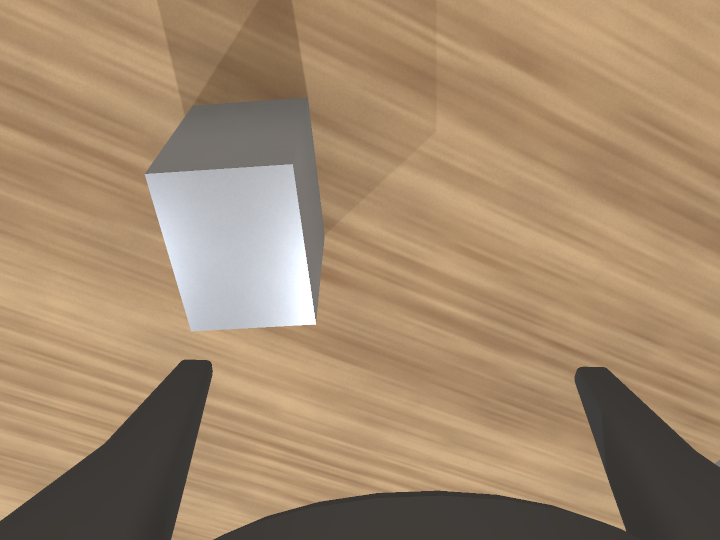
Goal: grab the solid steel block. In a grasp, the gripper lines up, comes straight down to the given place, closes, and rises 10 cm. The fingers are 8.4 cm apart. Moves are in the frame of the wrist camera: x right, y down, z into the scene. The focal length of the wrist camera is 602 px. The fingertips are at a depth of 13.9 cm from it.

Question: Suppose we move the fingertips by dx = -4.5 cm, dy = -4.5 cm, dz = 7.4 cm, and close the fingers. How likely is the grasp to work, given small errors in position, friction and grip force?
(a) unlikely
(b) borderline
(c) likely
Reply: c

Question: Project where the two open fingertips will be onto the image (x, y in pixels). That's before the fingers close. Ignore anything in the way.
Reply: [135, 204] and [373, 209]

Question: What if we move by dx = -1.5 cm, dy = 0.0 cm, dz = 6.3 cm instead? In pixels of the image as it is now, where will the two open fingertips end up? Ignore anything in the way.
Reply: [212, 336] and [462, 341]

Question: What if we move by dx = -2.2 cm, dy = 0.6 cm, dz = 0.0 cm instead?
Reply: [117, 394] and [480, 401]
